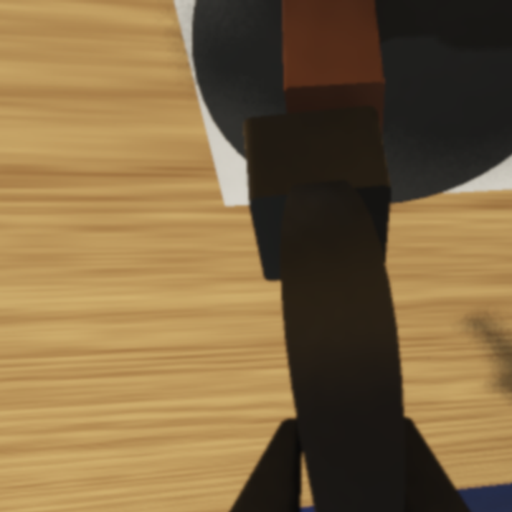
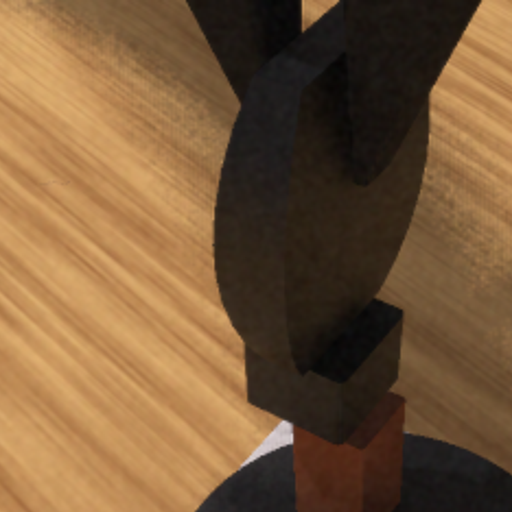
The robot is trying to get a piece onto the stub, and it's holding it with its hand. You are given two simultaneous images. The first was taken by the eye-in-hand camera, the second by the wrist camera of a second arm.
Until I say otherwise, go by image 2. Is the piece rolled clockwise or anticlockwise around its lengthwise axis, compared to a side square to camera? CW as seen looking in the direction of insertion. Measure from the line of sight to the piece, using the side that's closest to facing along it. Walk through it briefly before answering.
Across its leading end, its midline runs from (275, 366) to (371, 411)
Square to the camera, that would run from (266, 388) to (380, 388)
So it's rolled about 32° clockwise
Final answer: Clockwise
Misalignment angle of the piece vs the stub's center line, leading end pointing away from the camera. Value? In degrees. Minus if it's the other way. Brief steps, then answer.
Leading end at (322, 388)
50 mm back along its center line: (325, 220)
If it were straight, that would be at (318, 213)
The difference has a component of 7.5 px nearer to the camera
At about 2.91 px/mm, that's 7.5 / 2.91 = 2.6 mm
Its tail end leans asin(2.6 / 50) = 3° that way, so its leading end points further from the camera
Final answer: 3
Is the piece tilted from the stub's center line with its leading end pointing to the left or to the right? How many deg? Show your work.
Leading end at (322, 388)
50 mm back along its center line: (325, 220)
If it were straight, that would be at (318, 213)
The difference has a component of 7.0 px to the right
At about 4.9 px/mm, that's 7.0 / 4.9 = 1.4 mm
Its tail end leans asin(1.4 / 50) = 2° that way, so its leading end points to the left
Final answer: Left, 2°
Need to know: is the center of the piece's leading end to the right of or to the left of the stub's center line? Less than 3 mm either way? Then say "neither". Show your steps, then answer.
Leading end at (322, 388), stub at (348, 408)
Gap along the axis ≈ 6.8 mm
Pushed straight on, it lands at (323, 408)
Its miss has a component of 25.3 px to the left
Scale that way ≈ 4.11 px/mm
Offset = 25.3 / 4.11 = 6.2 mm
Final answer: Left
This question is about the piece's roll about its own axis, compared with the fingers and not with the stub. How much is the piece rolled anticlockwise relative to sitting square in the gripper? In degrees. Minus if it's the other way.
0
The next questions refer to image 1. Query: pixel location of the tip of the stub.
(335, 125)
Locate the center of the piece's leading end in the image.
(313, 160)
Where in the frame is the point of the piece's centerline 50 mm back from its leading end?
(337, 362)
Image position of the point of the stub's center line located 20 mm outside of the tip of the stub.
(340, 194)
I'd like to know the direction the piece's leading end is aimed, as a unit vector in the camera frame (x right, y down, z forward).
[-0.10, -0.90, 0.42]
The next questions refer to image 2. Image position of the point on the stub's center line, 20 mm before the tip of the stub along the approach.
(348, 347)
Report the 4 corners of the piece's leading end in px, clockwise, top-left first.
(306, 333), (401, 375), (340, 448), (243, 401)
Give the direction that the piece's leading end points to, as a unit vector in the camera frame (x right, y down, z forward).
[0.07, 0.59, 0.80]
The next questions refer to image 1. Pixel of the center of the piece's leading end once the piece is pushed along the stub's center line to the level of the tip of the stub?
(312, 138)
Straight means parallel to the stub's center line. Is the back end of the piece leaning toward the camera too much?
No
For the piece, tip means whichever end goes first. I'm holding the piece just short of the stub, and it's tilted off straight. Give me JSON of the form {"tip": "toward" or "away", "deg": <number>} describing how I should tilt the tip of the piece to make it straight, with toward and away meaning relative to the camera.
{"tip": "away", "deg": 2}
